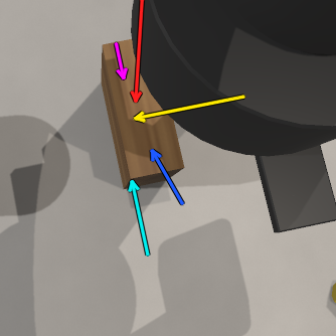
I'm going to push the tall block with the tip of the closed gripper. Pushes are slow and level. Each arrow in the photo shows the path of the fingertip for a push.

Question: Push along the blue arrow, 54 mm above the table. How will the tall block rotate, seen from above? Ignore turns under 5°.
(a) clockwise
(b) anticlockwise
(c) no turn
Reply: c
